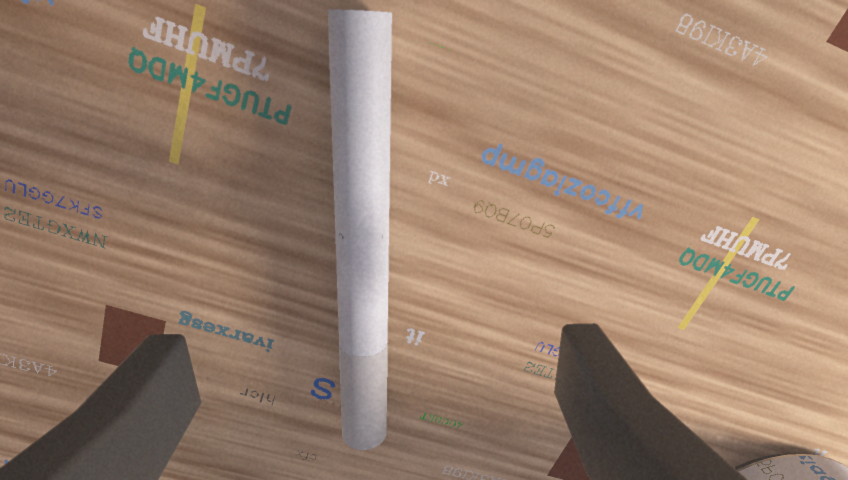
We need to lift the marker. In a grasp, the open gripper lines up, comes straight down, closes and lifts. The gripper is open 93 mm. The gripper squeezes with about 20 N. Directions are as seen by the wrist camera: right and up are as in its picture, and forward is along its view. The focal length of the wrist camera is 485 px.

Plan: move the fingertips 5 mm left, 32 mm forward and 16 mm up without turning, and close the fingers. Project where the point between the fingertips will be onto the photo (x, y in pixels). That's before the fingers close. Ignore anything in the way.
(370, 289)

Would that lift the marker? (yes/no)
yes

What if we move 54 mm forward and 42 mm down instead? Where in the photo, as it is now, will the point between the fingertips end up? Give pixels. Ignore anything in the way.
(391, 443)

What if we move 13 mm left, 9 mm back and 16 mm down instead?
(319, 443)
